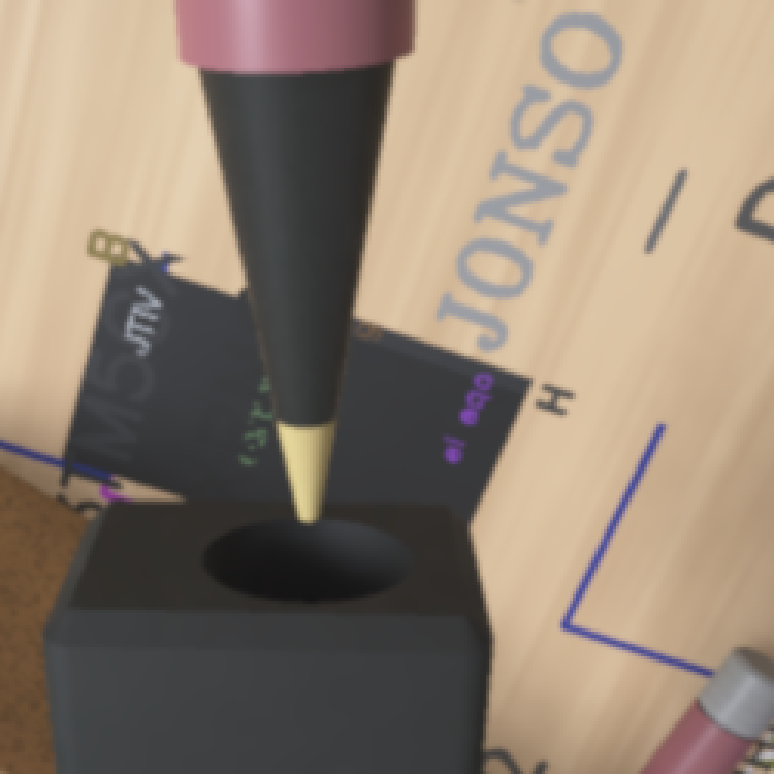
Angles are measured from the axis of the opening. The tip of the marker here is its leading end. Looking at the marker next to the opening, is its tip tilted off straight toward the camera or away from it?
Its tip is tilted off away from the camera.

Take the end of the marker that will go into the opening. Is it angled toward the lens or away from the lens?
Away from the lens

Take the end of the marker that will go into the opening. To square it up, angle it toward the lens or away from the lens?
Toward the lens

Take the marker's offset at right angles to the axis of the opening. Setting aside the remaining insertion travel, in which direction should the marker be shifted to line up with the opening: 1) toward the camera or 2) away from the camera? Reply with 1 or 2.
2

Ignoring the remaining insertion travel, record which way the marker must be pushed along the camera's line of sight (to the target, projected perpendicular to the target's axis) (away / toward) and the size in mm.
Away, 9.4 mm

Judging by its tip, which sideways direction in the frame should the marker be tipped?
Left
